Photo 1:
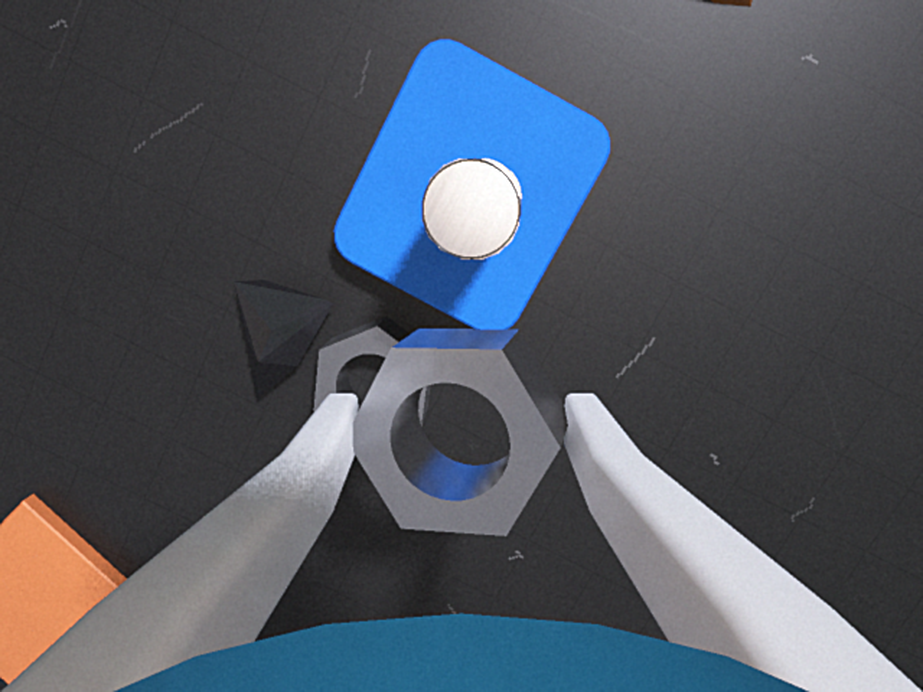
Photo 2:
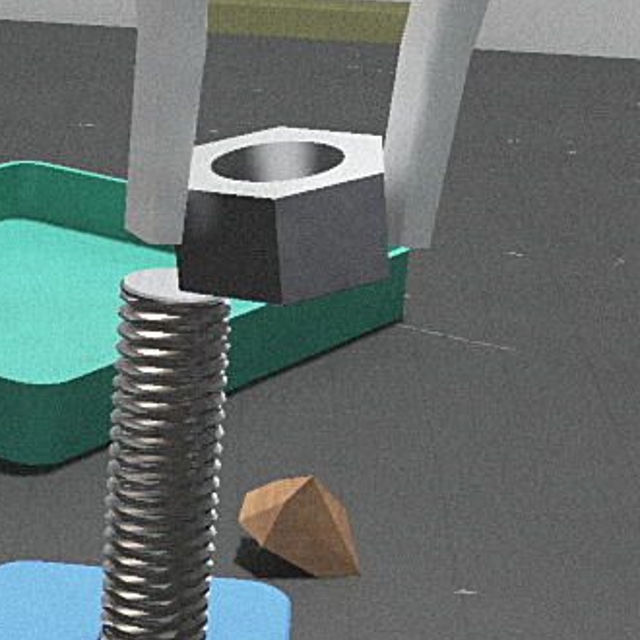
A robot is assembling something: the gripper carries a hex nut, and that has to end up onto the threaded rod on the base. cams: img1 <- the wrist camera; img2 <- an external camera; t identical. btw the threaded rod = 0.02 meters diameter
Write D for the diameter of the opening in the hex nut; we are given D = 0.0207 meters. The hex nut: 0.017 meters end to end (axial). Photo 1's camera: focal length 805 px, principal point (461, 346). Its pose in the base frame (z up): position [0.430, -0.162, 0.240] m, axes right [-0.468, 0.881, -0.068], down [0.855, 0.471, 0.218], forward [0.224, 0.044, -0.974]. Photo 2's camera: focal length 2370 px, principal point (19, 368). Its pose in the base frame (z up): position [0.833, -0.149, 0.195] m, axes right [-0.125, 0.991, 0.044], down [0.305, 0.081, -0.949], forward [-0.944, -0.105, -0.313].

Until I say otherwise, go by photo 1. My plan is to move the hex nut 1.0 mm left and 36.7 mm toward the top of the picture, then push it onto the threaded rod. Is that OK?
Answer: Not yet. Swing the hex nut's tail end 10° right, pivoting on its leading end. Then make that move, and guide it straight on.
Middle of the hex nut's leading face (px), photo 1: (471, 413)
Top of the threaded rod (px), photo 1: (470, 209)
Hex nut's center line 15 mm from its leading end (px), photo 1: (452, 438)
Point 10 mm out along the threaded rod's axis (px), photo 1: (467, 212)
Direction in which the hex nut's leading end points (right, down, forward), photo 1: [0.23, -0.21, 0.95]
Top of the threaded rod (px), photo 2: (176, 283)
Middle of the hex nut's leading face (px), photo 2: (285, 265)
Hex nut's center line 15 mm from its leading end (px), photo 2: (278, 173)
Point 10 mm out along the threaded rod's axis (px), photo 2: (180, 226)
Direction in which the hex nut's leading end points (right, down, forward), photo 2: [0.11, 0.92, 0.37]
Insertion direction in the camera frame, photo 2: [-0.04, 0.95, 0.31]
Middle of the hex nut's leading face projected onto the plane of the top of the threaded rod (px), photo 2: (278, 346)
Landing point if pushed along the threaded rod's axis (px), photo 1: (475, 393)
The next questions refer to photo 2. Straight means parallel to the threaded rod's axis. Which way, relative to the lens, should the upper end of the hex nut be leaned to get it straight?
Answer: Away from the lens
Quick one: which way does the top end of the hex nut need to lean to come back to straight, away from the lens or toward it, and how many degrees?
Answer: Away from the lens, 4°
